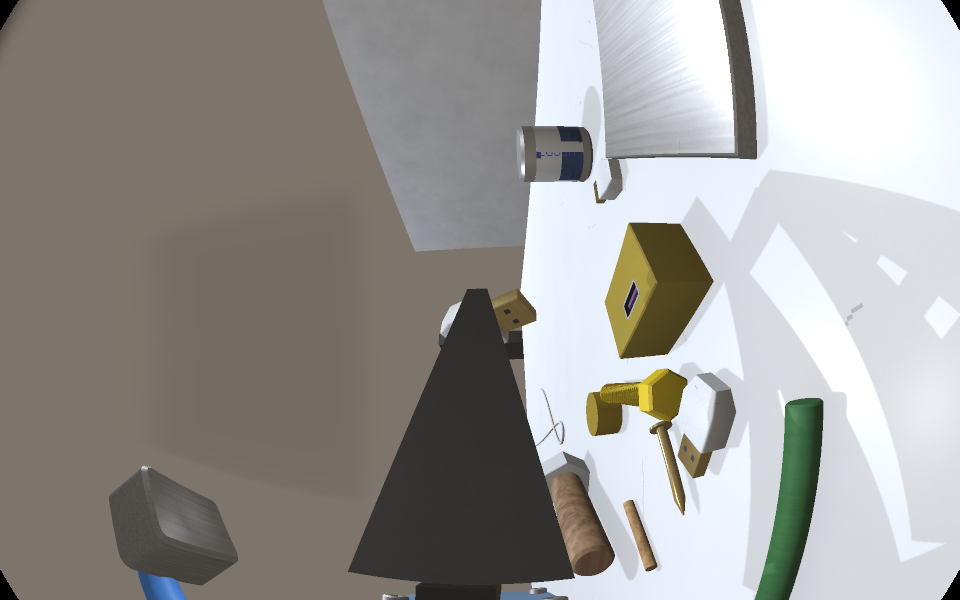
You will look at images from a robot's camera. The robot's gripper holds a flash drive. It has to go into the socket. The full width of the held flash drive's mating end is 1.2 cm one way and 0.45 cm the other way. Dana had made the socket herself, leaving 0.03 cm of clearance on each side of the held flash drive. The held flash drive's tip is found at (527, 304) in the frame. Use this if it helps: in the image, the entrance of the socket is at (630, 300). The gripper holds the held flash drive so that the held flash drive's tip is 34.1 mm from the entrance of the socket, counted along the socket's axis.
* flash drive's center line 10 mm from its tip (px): (500, 315)
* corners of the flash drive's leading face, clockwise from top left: (517, 287), (536, 310), (537, 321), (517, 298)
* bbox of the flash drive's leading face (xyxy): [517, 287, 537, 321]
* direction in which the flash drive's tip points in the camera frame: [0.81, -0.36, -0.46]
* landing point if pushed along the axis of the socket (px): (630, 300)
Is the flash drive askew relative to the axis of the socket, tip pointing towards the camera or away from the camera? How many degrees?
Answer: 27° towards
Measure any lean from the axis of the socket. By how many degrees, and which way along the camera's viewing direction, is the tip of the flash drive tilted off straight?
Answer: 27° toward the camera
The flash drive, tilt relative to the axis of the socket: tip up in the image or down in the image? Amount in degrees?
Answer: 19° up
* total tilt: 32°
